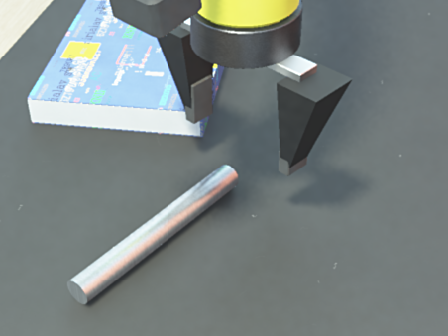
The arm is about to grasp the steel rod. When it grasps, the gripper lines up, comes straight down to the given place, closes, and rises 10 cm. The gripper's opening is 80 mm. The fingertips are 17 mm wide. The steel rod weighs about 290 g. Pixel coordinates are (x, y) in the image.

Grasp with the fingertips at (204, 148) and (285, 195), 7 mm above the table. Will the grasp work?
No
